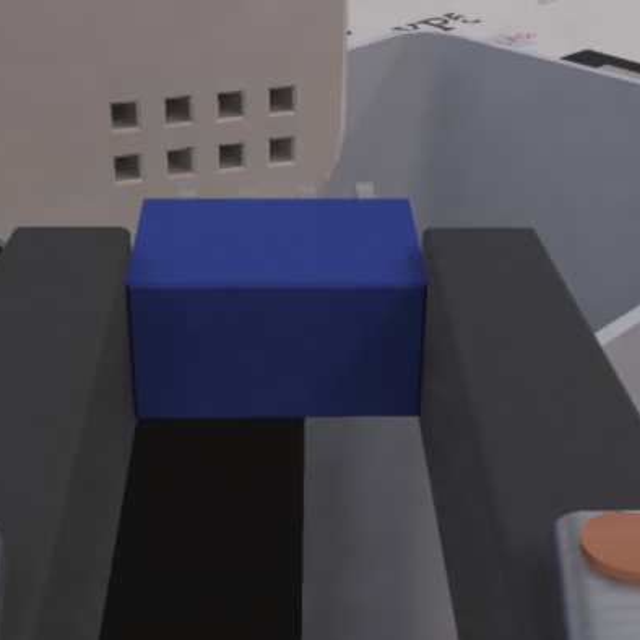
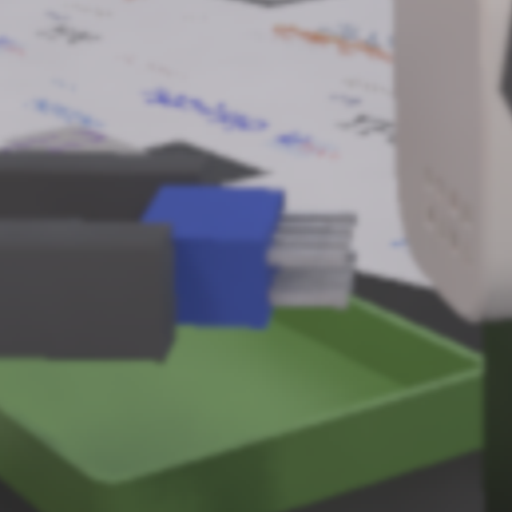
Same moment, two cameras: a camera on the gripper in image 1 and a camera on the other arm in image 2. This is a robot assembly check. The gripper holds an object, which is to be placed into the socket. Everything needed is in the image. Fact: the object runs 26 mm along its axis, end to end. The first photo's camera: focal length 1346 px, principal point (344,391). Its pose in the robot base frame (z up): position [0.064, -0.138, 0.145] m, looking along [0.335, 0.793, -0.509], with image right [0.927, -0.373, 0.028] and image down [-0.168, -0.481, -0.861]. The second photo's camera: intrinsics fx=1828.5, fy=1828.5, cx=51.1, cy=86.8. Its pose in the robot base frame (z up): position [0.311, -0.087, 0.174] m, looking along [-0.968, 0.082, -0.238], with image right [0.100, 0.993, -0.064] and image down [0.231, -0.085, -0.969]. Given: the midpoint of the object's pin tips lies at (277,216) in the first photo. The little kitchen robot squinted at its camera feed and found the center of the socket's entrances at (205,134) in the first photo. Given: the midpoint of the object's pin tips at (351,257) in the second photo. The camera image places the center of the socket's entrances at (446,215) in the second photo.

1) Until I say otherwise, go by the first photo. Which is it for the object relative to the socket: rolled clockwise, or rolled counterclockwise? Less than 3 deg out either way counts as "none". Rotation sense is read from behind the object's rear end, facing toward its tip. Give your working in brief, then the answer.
Across its tip, its midline runs from (182,216) to (371,216)
Matched to the socket, that would run from (182,216) to (371,217)
So it's rolled about 0°
=> none

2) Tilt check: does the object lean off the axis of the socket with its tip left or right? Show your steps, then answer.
Tip at (277,216)
20 mm back along its center line: (277,319)
If it were straight, that would be at (363,314)
The difference has a component of 82.1 px left
At about 12.42 px/mm, that's 82.1 / 12.42 = 6.6 mm
Its rear end leans asin(6.6 / 20) = 19° that way, so its tip points right
=> right

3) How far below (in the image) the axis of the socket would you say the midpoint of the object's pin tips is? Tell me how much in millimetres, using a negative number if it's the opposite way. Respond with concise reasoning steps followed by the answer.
Tip at (277,216), socket at (205,134)
Gap along the axis ≈ 12.8 mm
Pushed straight in, it lands at (232,166)
Its miss has a component of 35.2 px down in the image
Scale that way ≈ 9.93 px/mm
Offset = 35.2 / 9.93 = 3.5 mm
=> +3.5

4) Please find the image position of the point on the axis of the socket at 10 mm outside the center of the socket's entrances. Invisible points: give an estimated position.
(238,172)

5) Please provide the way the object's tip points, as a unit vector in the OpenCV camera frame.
[-0.05, -0.50, 0.86]

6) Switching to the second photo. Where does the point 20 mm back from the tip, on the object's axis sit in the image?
(191,253)

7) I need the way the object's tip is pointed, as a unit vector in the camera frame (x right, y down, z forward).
[0.97, 0.00, -0.24]

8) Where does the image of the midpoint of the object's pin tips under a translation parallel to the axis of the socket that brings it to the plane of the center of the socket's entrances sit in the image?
(453,248)
